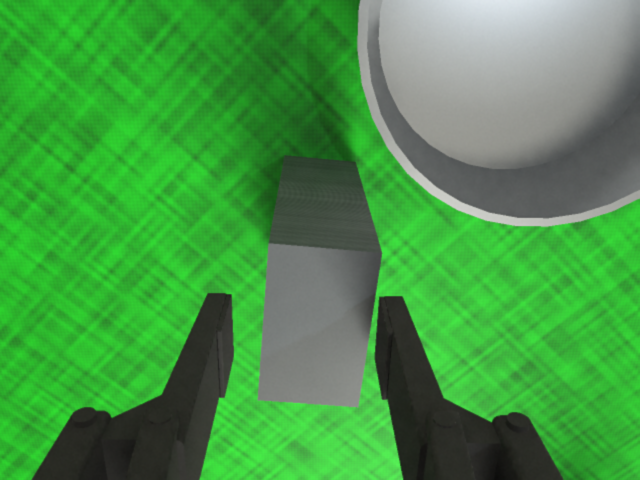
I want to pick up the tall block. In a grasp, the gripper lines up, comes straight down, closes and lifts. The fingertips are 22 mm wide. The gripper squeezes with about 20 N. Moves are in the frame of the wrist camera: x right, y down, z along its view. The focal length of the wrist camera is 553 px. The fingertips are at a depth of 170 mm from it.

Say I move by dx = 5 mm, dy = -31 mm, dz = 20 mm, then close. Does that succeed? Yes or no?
Yes
